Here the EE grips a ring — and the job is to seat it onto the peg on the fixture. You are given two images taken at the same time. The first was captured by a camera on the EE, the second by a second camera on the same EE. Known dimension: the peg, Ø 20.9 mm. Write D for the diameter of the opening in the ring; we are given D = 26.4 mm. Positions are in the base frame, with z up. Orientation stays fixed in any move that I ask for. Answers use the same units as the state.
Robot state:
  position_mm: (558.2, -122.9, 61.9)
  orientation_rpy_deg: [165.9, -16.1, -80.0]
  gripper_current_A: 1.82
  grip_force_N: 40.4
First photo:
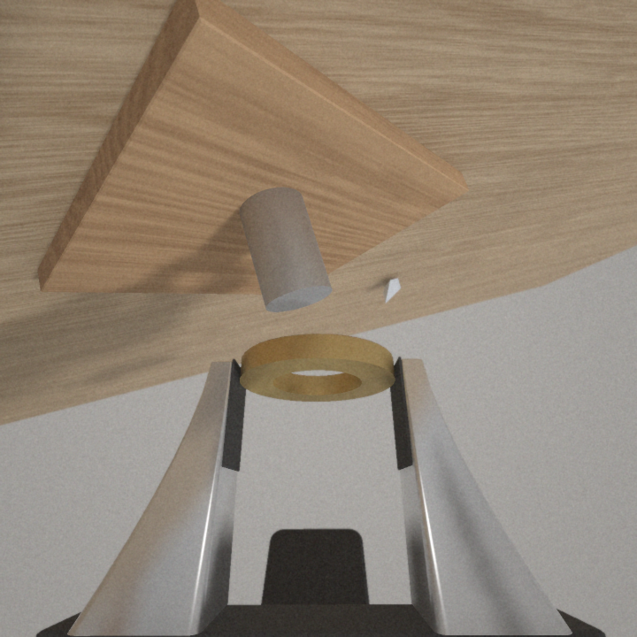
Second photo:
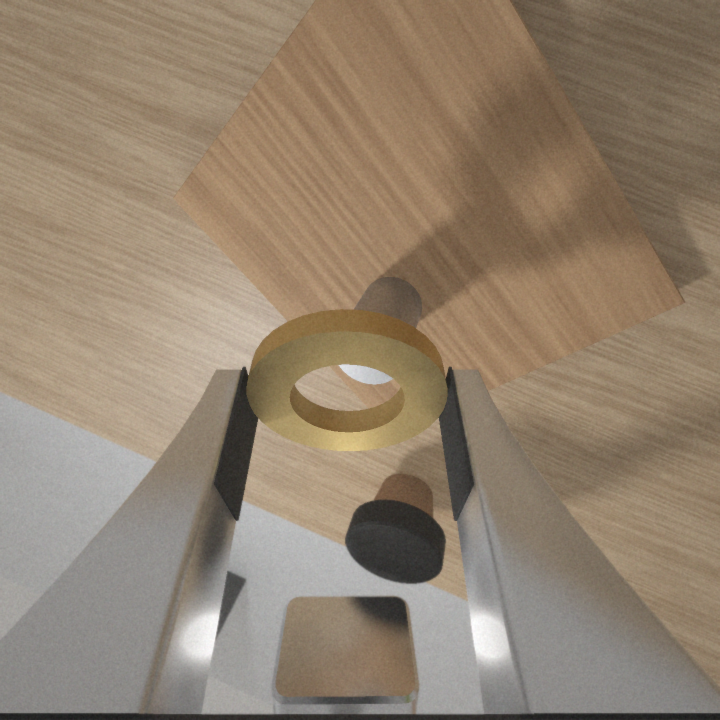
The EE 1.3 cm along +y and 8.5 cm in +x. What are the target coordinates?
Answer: (643.2, -109.9, 61.9)
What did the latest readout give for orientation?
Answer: [165.9, -16.1, -80.0]
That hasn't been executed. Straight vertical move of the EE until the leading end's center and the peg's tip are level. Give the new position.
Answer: (558.2, -122.9, 42.5)
